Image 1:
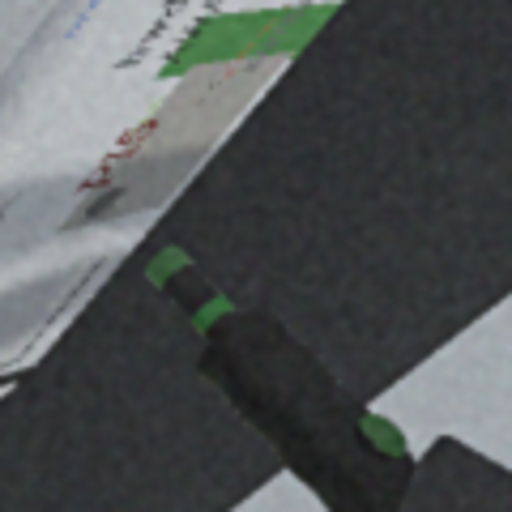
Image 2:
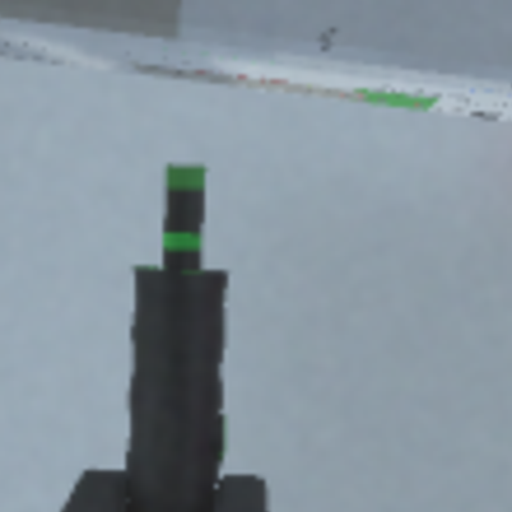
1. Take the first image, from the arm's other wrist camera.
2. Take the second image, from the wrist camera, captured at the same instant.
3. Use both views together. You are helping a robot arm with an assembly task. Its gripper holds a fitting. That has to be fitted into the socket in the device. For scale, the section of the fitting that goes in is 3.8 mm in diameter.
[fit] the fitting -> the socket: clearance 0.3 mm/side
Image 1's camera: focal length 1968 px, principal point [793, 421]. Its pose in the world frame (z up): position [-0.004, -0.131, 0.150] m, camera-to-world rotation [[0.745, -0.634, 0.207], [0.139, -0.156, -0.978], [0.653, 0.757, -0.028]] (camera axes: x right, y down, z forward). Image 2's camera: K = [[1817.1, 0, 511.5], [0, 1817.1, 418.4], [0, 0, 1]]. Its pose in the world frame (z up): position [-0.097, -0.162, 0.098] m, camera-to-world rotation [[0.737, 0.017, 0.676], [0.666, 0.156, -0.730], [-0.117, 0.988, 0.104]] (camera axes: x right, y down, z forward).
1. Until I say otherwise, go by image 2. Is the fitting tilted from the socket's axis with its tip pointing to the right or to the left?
Left
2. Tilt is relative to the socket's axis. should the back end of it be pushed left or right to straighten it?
left
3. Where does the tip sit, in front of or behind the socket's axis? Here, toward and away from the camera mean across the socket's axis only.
In front
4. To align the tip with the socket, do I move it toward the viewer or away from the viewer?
Away
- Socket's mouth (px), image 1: [104, 203]
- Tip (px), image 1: [161, 259]
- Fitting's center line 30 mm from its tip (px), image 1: [380, 494]
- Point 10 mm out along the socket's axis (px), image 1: [172, 282]
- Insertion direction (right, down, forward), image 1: [-0.65, -0.76, 0.03]
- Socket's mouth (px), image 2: [165, 70]
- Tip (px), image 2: [186, 165]
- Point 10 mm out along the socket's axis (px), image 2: [155, 171]
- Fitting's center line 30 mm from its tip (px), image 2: [172, 469]
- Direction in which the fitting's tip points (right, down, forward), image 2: [0.06, -0.99, -0.11]
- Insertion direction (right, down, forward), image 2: [0.12, -0.99, -0.10]
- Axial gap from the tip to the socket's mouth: 9 mm
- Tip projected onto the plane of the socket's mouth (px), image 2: [195, 71]
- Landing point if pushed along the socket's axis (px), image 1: [98, 186]
